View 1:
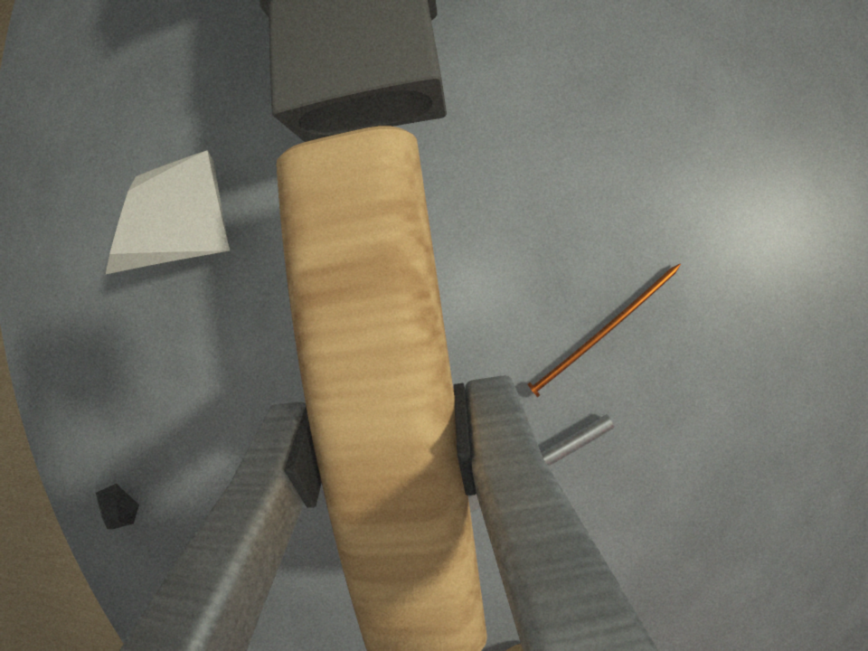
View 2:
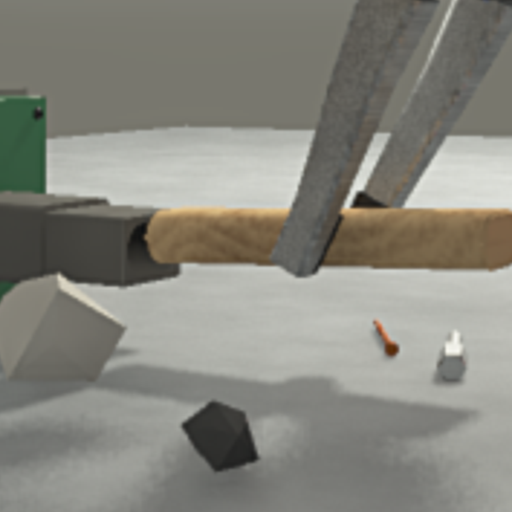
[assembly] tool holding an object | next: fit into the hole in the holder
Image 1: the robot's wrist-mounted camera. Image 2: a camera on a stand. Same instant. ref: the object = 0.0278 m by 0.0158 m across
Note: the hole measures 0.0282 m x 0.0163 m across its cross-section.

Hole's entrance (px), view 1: (364, 113)
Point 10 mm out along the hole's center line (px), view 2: (180, 250)

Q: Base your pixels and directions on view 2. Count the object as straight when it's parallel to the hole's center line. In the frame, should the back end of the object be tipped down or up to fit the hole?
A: down

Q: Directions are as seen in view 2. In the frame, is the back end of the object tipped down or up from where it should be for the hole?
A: up
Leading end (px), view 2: (169, 234)

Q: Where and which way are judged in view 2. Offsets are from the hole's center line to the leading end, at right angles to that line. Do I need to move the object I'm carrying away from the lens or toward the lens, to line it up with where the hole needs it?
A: I need to move it away from the lens.

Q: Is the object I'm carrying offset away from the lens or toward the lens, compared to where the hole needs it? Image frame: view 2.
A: It's offset toward the lens.
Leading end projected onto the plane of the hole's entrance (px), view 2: (146, 233)
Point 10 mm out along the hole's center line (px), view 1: (370, 157)
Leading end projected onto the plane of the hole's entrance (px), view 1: (340, 109)
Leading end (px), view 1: (345, 147)
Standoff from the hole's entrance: 8.5 mm
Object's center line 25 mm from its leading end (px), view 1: (360, 273)

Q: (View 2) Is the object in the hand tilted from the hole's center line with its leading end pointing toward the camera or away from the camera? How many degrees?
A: 0 degrees
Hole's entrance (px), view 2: (152, 247)
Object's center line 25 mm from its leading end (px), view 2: (240, 236)

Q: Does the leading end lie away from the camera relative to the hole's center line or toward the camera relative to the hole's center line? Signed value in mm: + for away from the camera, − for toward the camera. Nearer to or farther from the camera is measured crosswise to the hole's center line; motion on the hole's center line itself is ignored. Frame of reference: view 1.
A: -4.0

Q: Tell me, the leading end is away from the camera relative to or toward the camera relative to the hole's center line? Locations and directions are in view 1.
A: Toward
